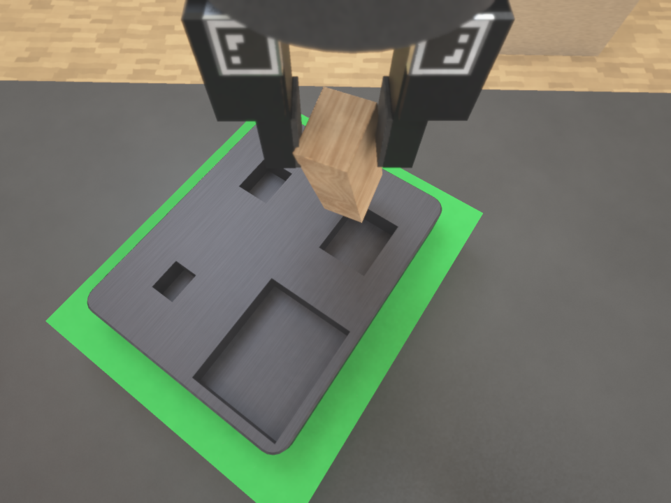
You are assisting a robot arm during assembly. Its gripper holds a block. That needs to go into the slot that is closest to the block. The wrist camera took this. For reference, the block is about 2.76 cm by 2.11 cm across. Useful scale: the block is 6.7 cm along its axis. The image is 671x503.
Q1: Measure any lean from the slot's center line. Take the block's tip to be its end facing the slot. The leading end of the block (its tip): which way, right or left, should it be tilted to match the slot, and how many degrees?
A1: Left, 7.5°
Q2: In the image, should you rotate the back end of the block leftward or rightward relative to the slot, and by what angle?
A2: Rightward, 7.5°
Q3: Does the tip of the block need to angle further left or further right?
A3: Further left
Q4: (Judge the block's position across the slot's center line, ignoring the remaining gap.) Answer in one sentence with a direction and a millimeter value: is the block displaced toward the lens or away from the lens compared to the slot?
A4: It is displaced 16.9 mm away from the lens.
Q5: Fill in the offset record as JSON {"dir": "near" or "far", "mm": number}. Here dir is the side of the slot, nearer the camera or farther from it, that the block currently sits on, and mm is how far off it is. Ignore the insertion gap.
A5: {"dir": "far", "mm": 16.9}
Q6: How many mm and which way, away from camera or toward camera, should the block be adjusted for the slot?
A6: 16.9 mm toward the camera.
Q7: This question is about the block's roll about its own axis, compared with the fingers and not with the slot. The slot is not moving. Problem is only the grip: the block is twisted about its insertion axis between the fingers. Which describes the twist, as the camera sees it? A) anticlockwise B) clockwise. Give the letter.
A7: B
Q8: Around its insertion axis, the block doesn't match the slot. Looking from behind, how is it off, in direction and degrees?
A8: Counter-clockwise by 10.1°
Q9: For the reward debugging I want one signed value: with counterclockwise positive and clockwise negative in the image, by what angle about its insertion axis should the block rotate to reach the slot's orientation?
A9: -10.1°
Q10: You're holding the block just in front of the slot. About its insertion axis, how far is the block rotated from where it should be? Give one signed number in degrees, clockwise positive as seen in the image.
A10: -10.1°
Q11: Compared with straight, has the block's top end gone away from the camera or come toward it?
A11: Toward
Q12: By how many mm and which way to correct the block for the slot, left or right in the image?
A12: 6.5 mm right
